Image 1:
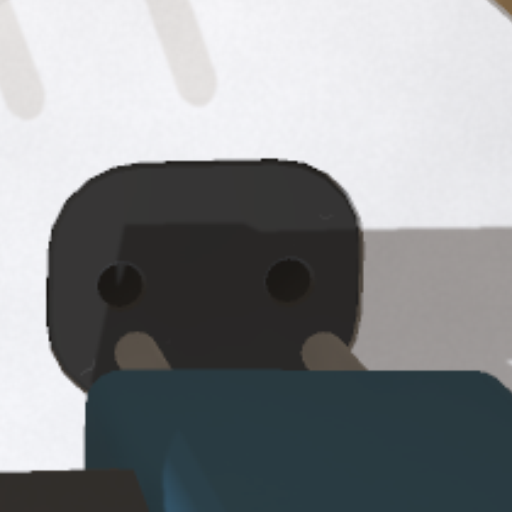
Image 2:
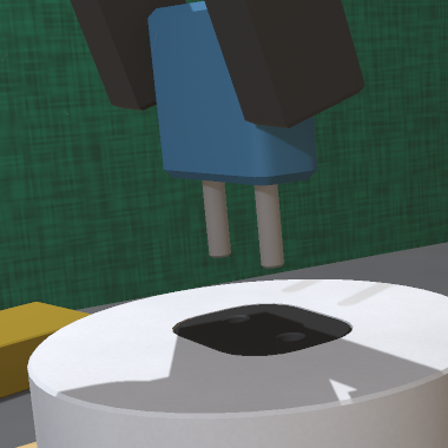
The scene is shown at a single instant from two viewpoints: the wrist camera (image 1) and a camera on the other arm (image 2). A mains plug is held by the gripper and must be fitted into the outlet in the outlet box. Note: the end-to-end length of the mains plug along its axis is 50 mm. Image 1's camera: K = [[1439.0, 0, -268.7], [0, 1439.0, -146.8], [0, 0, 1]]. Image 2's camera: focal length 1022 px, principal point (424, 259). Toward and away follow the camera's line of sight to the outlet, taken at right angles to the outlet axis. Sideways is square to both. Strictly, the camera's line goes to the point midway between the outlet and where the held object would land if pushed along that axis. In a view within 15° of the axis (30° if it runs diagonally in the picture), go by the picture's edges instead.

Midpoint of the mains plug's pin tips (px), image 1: (227, 350)
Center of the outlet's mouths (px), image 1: (205, 284)
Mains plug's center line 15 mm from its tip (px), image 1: (281, 425)
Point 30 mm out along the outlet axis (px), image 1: (322, 422)
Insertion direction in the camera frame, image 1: [-0.03, -0.12, 0.99]
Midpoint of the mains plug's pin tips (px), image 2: (245, 261)
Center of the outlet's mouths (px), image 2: (262, 327)
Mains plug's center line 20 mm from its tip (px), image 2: (236, 159)
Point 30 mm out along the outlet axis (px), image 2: (251, 178)
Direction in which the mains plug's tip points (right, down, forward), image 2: [0.06, 0.98, 0.19]
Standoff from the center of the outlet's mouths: 13.4 mm
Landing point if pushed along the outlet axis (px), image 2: (250, 326)
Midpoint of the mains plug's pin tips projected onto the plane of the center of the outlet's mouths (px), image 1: (183, 294)

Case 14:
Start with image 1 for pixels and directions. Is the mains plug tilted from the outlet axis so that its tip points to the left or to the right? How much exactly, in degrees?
2 degrees right

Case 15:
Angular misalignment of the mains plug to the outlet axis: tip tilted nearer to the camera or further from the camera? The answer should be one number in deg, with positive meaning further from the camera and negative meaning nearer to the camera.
2

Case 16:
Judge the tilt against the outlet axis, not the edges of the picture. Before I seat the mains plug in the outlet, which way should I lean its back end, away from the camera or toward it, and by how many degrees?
Away from the camera, by 2 degrees.

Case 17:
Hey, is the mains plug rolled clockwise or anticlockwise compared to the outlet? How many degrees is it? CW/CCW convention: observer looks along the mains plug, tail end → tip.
1 degree clockwise

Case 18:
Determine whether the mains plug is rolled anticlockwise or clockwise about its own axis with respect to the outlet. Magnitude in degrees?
1 degree clockwise

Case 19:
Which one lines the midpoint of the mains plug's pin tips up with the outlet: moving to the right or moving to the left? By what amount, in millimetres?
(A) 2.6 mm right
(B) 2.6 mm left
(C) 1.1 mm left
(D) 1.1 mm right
A

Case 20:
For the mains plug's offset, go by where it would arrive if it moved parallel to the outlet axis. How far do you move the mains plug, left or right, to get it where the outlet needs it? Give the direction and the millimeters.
2.6 mm right

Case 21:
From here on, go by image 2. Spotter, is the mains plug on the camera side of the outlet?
No

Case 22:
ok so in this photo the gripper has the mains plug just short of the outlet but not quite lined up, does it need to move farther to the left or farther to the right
farther to the right

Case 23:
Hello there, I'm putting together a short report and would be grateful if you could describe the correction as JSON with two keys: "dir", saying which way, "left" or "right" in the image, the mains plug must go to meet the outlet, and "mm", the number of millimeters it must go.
{"dir": "right", "mm": 2.3}
